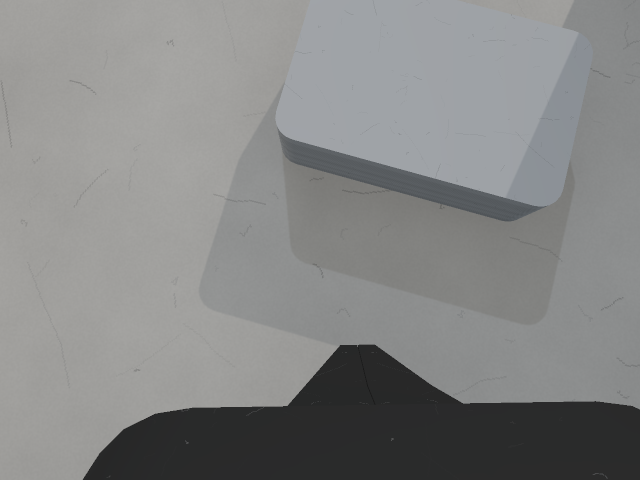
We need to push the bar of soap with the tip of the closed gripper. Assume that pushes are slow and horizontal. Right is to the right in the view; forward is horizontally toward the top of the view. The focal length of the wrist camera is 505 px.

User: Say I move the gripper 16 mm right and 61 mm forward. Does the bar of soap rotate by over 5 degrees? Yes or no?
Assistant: No

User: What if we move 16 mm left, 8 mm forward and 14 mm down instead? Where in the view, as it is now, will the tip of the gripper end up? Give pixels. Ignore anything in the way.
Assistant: [299, 331]

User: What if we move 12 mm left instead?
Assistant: [313, 365]

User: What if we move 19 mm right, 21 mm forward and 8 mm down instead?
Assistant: [420, 286]
